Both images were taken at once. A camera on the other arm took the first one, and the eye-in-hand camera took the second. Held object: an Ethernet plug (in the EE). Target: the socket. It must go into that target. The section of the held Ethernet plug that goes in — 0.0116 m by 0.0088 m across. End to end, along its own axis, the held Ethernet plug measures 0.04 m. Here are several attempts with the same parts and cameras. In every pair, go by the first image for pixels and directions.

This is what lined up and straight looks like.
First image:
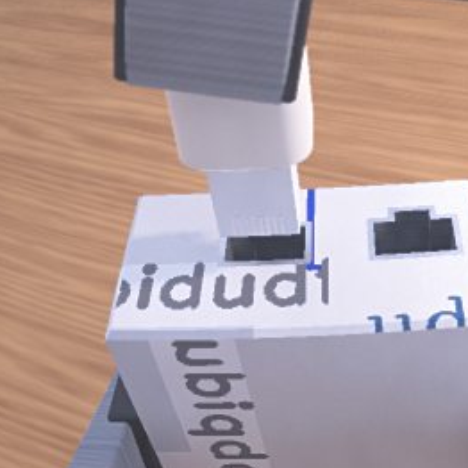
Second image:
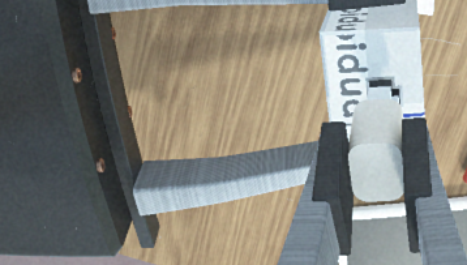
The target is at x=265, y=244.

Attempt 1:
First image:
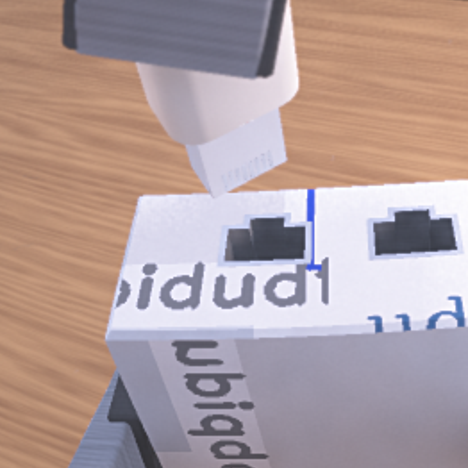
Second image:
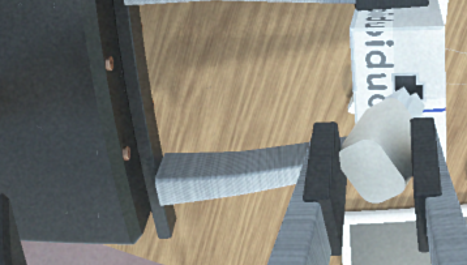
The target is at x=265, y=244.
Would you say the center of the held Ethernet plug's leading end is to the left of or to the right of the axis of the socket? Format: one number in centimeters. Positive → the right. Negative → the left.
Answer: -0.17
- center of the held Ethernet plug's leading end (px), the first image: x=239, y=165

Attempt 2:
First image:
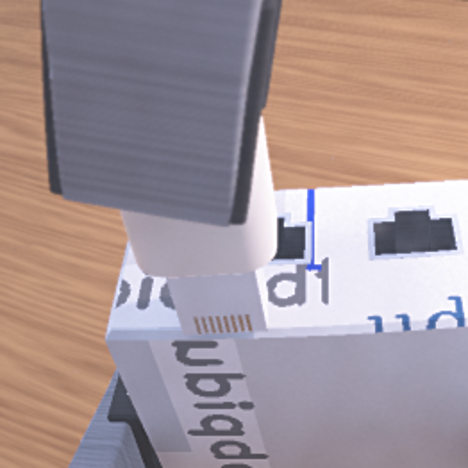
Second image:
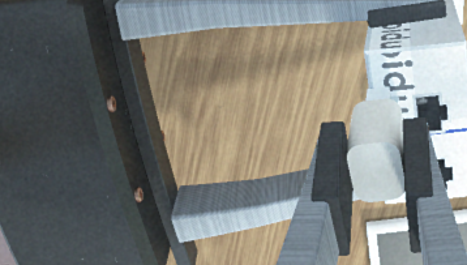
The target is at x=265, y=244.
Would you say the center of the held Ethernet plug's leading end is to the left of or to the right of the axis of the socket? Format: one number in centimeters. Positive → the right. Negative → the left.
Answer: -0.77
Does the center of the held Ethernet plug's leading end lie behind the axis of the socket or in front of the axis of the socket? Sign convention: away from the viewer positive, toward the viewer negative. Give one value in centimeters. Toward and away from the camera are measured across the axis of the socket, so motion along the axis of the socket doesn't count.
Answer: -1.28
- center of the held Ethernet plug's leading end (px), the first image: x=226, y=316
